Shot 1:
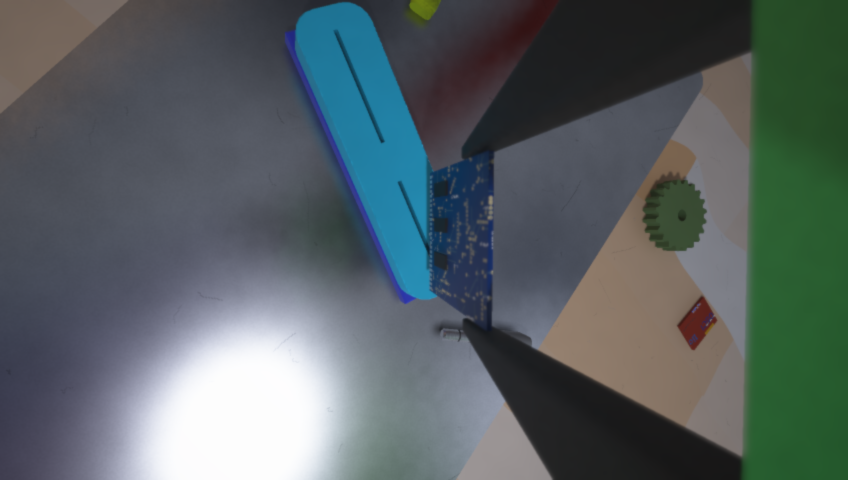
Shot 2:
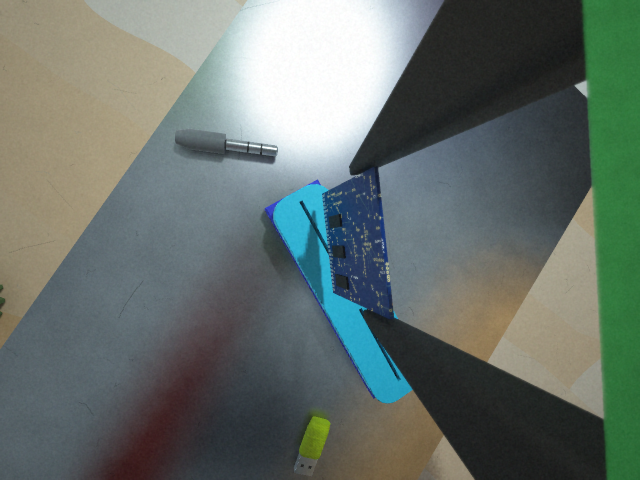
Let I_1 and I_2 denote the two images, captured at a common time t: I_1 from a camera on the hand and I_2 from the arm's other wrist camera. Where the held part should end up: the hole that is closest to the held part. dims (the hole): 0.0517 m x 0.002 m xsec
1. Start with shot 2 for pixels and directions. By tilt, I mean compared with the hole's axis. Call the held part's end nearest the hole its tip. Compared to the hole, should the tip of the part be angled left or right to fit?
Right.
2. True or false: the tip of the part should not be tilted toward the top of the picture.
False
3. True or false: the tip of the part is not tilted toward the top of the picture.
True
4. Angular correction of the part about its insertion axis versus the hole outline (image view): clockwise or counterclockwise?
counterclockwise
